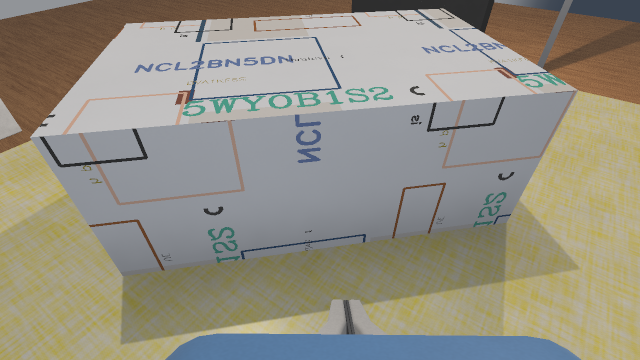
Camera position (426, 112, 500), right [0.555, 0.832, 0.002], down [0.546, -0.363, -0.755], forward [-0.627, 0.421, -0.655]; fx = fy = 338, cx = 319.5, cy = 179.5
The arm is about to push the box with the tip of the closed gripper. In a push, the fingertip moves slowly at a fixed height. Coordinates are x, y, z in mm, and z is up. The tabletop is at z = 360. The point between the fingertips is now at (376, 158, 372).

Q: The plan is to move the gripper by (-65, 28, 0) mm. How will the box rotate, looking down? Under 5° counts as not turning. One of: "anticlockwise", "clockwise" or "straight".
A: straight

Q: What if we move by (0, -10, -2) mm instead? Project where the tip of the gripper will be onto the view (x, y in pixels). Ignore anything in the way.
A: (325, 328)

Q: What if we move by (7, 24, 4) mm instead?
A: (403, 290)
